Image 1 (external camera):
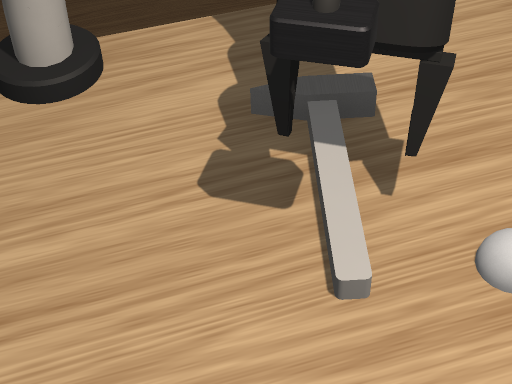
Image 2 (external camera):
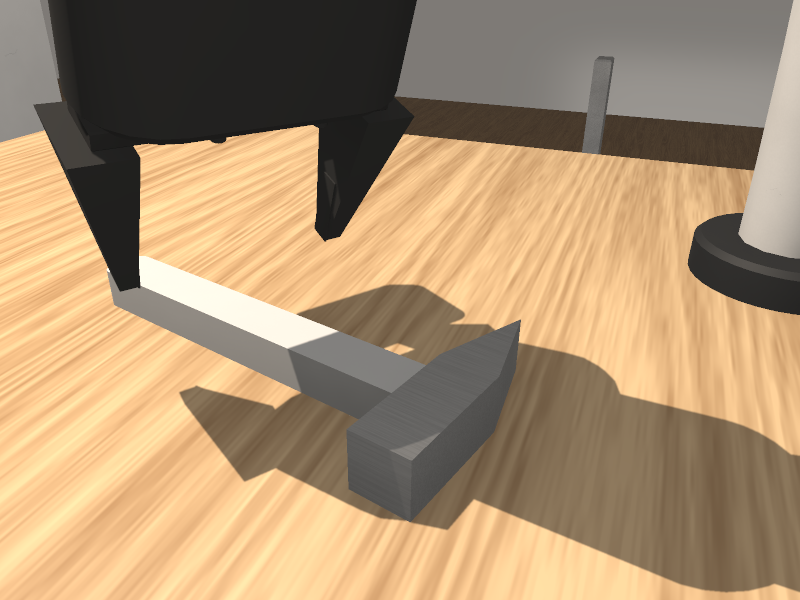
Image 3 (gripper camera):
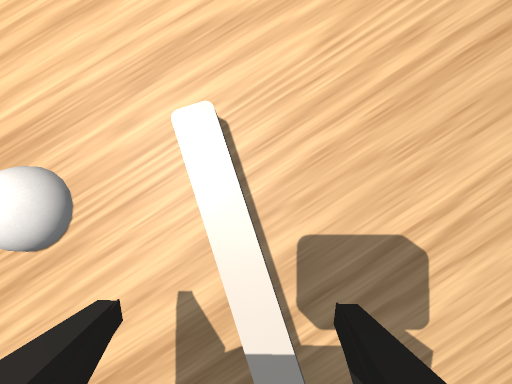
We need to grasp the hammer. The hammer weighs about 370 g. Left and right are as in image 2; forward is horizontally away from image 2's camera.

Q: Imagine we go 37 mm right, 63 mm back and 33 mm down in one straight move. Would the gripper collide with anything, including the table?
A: Yes.
